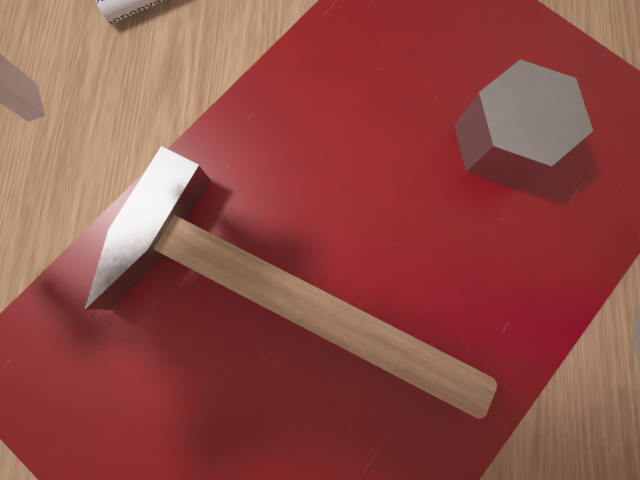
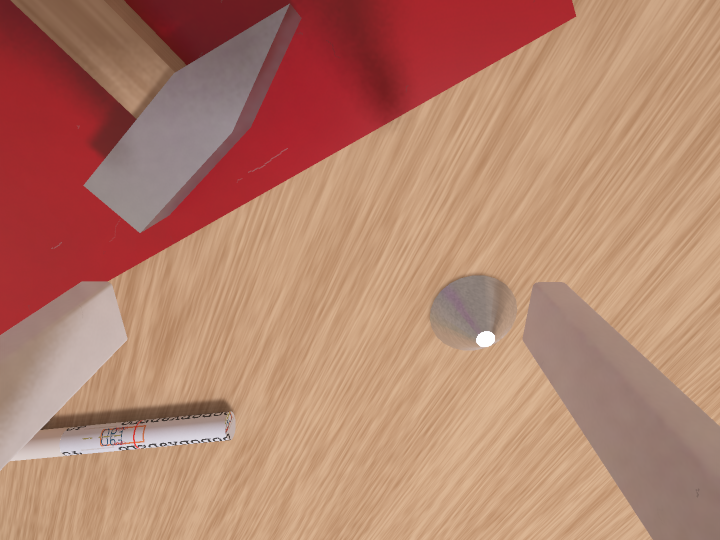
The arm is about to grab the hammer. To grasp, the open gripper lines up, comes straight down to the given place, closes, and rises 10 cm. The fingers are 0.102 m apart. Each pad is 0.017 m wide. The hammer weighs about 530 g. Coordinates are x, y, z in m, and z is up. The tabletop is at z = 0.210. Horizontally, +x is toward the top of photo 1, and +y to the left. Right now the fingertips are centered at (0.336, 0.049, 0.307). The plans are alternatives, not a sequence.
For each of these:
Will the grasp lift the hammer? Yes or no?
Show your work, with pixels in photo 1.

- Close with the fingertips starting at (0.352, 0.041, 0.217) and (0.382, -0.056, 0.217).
Open fingertips: (67, 181) and (217, 140)
Their height above the table: 0.007 m
Way in: clear.
The fingers overlap it by 0.020 m from their tips.
They only catch its edge, so the first finger pushes it aside.
Answer: No

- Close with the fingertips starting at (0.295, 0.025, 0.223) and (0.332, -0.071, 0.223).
Open fingertips: (76, 265) and (232, 209)
Their height above the table: 0.013 m
Way in: clear.
The fingers overlap it by 0.014 m from their tips.
They meet a corner or a slope.
That's too steep for friction to hold.
Answer: No
